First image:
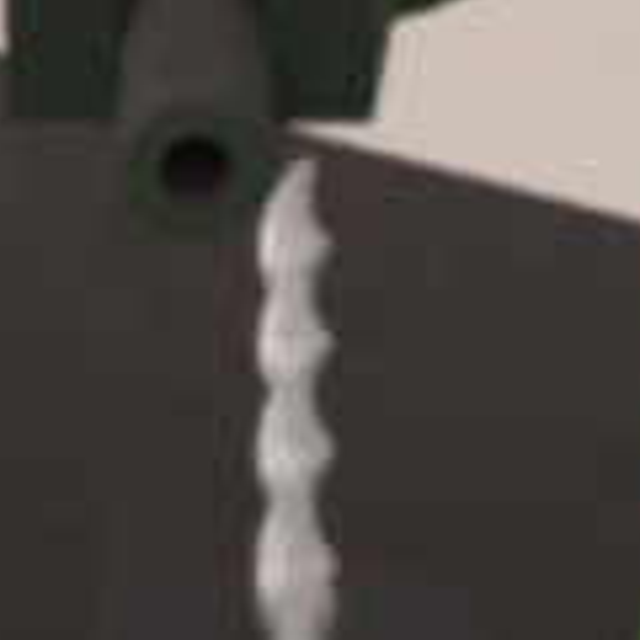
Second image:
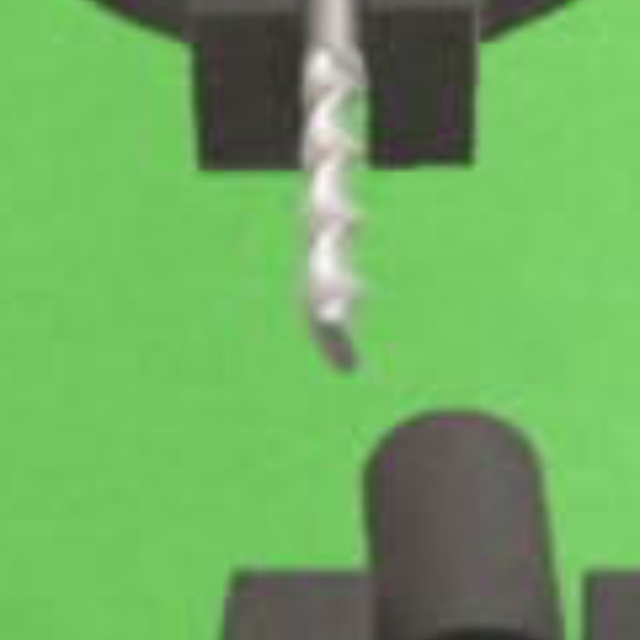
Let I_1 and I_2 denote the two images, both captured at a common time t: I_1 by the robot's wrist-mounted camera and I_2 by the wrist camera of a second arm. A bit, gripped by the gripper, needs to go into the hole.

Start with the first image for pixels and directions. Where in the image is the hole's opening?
(196, 169)

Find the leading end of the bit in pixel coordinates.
(295, 187)

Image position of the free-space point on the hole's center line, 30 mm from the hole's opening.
(200, 427)

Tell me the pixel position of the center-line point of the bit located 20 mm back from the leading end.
(296, 408)

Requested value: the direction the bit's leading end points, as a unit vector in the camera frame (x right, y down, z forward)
[0.02, -0.61, 0.79]

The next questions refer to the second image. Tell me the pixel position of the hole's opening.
(451, 477)

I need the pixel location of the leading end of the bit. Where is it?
(336, 345)

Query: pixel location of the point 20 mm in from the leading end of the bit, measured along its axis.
(334, 180)

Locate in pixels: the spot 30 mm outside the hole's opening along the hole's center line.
(416, 152)

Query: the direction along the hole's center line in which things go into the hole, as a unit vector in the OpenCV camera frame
[0.07, 0.62, -0.78]

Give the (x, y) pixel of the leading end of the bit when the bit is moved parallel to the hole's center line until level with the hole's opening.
(342, 440)

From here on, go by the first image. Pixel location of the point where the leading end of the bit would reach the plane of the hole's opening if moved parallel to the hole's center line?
(290, 127)

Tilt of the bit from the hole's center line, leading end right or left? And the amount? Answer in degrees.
Right, 2°

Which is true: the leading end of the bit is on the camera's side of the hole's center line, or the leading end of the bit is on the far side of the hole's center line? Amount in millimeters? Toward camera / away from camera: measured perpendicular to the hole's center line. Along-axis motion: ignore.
Camera's side, 2 mm

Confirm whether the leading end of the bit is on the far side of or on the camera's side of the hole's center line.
Camera's side

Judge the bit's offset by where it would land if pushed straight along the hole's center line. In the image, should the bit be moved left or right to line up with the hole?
Left

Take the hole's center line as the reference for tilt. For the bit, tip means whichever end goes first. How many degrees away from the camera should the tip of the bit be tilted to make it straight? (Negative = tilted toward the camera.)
7°

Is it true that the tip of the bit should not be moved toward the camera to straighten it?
Yes

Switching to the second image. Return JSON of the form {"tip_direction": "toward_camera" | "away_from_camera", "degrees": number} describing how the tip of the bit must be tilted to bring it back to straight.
{"tip_direction": "away_from_camera", "degrees": 8}
